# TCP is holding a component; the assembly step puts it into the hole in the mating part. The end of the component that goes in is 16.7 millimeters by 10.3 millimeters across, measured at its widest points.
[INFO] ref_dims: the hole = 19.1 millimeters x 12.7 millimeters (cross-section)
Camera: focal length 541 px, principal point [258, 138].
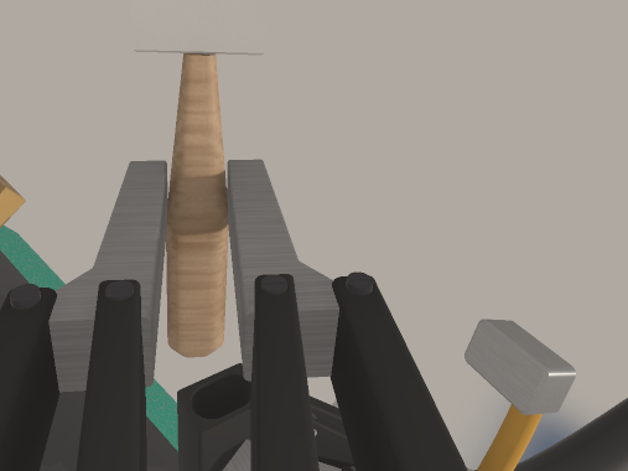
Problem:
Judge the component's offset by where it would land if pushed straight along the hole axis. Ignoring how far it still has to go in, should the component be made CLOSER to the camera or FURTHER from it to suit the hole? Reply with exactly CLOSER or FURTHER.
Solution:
CLOSER

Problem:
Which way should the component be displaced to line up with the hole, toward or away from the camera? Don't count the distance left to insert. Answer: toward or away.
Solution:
toward

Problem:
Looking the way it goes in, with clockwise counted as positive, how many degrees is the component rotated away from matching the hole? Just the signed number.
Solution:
+26

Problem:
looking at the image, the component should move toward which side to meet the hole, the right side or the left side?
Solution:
the right side
